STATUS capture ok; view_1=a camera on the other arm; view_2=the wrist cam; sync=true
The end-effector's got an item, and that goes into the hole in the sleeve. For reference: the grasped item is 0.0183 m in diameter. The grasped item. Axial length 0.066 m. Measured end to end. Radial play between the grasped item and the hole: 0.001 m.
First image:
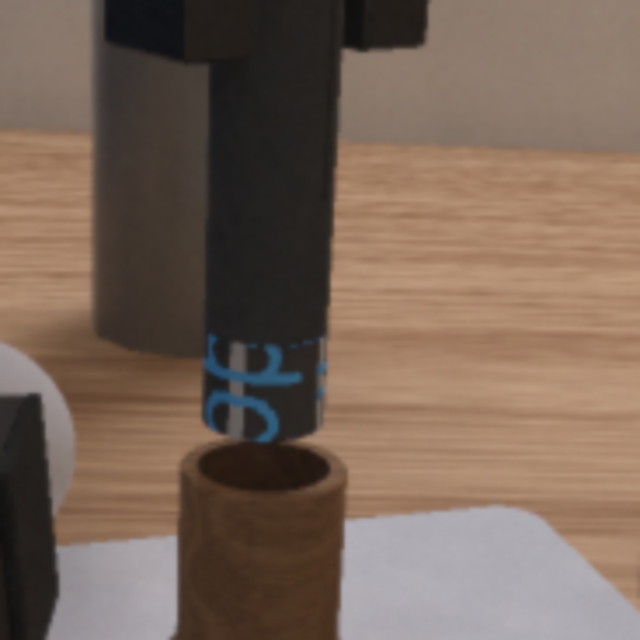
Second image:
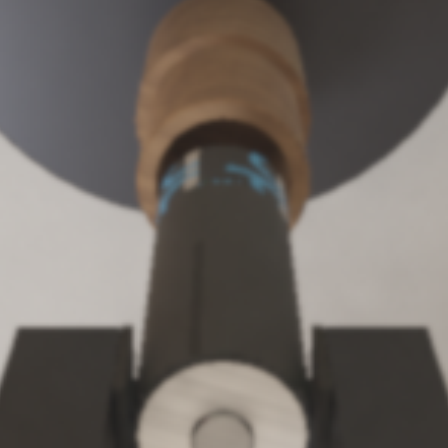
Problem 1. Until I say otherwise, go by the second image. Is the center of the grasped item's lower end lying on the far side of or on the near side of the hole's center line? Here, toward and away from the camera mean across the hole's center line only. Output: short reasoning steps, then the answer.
The second image: tip at (222, 206), hole at (223, 184)
The first image: tip at (262, 421), hole at (263, 465)
Let g be the gap along the axis, d the offset away from the second image's camera, and s the offset to the right in the second image
s ≈ -0.1 mm
In the second image it looks 3.1 mm out along the axis: 0.33 g + 0.94 d = 3.1
In the first image it looks 6.7 mm out along the axis: 0.92 g + 0.3 d - 0.24 s = 6.7
Solving: g = 7.0 mm, d = 0.8 mm
So: Far side
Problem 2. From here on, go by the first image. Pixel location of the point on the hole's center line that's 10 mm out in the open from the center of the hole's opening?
(266, 403)
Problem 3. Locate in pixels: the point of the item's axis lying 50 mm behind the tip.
(274, 86)
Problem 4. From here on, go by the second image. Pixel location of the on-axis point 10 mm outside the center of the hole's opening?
(223, 208)
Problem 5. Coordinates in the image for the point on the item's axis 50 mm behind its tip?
(222, 367)
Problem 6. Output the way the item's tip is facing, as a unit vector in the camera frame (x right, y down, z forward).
[0.00, -0.46, 0.89]
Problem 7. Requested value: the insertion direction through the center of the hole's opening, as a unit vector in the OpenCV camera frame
[0.00, -0.46, 0.89]
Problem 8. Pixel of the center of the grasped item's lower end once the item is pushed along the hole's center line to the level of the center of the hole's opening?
(222, 190)
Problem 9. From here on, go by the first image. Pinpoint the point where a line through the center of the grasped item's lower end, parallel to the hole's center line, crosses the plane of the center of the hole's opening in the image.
(261, 464)
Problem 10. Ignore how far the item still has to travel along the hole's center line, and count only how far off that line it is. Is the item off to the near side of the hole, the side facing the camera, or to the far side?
far
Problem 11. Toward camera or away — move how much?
0.7 mm toward the camera.
